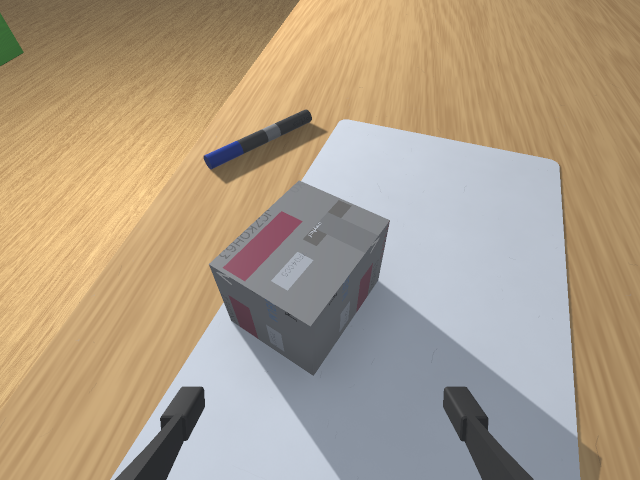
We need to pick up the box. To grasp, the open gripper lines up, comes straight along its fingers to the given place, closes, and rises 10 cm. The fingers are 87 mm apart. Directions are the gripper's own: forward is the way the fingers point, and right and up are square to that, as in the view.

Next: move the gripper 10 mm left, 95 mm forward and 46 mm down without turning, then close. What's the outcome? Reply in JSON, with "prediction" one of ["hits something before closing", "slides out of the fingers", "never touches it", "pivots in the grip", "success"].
{"prediction": "never touches it"}

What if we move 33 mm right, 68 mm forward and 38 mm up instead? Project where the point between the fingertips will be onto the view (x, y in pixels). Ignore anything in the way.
(385, 256)

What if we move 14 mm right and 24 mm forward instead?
(356, 364)

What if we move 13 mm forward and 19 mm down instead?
(323, 421)

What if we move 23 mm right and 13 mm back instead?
(392, 421)
